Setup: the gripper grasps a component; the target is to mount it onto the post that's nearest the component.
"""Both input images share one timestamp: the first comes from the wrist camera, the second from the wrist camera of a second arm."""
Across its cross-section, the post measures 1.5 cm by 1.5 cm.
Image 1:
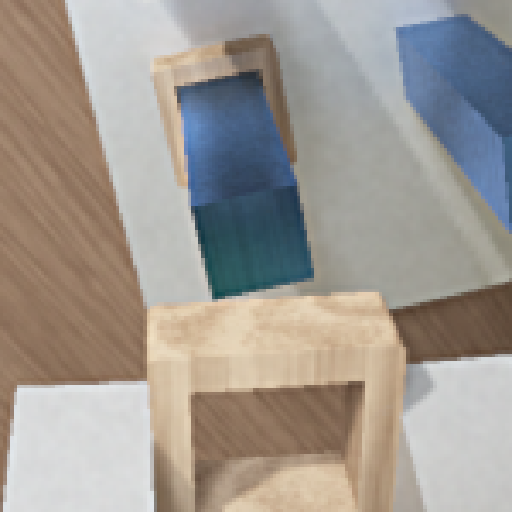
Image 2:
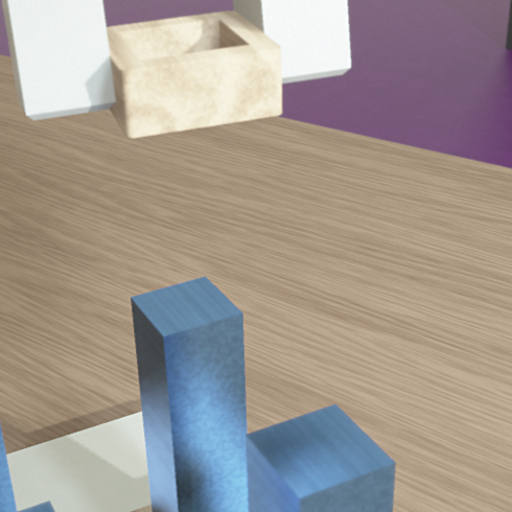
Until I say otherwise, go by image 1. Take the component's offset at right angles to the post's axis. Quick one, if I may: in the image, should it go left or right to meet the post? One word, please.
right
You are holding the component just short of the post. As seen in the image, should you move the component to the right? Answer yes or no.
Yes
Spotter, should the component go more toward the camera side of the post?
No
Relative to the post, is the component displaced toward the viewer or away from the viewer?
Toward the viewer
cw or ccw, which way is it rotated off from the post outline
cw
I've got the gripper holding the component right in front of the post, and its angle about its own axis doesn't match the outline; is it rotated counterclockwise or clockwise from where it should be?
It's rotated 10.0° clockwise from where it should be.
